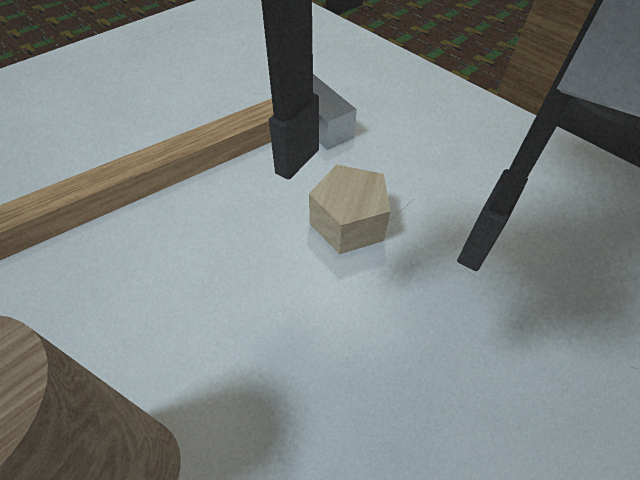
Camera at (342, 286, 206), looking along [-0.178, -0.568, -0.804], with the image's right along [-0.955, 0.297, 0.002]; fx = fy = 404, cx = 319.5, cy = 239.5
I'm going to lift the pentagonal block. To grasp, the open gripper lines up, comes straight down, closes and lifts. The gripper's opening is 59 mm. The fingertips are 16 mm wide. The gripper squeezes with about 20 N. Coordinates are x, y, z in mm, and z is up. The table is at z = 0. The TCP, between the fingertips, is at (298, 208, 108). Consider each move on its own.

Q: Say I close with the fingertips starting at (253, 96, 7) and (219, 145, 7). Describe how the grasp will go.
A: The fingers miss it, and close on air.

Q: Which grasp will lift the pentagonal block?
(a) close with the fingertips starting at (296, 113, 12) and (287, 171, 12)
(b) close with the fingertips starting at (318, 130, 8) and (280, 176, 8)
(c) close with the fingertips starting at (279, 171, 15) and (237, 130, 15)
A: (a)

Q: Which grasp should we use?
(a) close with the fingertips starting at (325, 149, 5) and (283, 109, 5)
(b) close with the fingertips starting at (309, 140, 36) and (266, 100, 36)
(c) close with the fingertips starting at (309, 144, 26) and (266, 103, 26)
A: (c)

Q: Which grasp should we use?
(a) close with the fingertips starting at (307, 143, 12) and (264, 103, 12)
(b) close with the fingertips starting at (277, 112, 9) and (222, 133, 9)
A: (a)

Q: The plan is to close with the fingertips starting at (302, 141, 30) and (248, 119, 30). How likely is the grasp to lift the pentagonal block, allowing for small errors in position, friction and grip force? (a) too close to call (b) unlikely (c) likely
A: a
